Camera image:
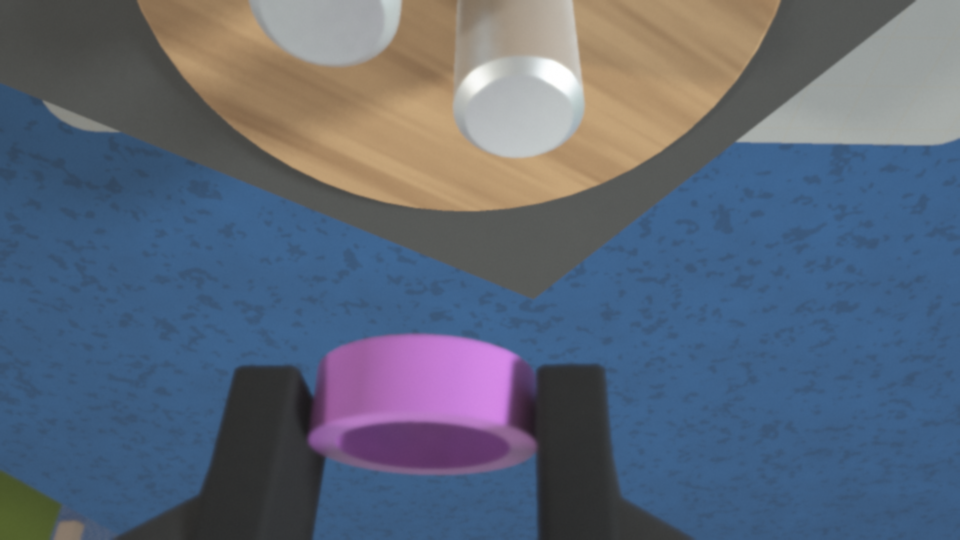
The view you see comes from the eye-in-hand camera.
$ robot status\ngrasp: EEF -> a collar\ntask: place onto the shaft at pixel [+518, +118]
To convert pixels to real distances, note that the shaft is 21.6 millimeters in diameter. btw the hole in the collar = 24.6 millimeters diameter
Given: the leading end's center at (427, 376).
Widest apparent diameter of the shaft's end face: 108 px
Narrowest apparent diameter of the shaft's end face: 82 px
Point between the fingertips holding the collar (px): (425, 400)
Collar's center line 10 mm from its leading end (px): (423, 443)
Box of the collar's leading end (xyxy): [318, 333, 535, 410]
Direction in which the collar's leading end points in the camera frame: [0.02, -0.88, 0.48]
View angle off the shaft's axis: 41°
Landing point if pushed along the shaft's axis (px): (437, 184)
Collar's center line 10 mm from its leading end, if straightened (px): (423, 440)
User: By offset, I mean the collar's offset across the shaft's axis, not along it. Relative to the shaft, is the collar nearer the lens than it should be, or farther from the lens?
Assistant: Farther
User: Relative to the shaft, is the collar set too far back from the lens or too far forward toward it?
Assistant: Too far back from the lens, 16 mm.
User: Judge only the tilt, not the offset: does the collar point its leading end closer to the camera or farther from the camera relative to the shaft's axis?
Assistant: Closer
